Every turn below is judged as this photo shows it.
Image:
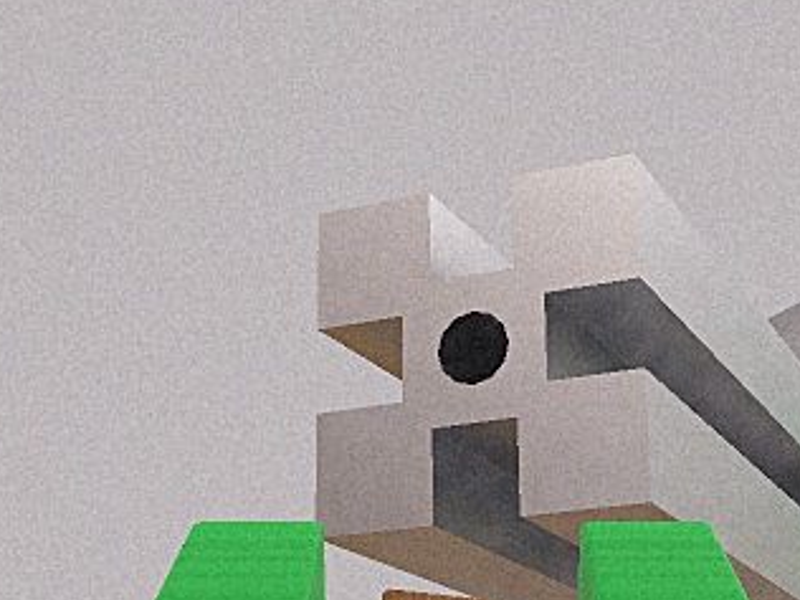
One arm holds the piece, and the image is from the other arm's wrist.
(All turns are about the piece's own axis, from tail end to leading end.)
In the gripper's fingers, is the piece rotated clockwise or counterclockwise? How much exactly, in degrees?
21 degrees clockwise

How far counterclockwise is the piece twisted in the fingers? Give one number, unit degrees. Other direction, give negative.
-21
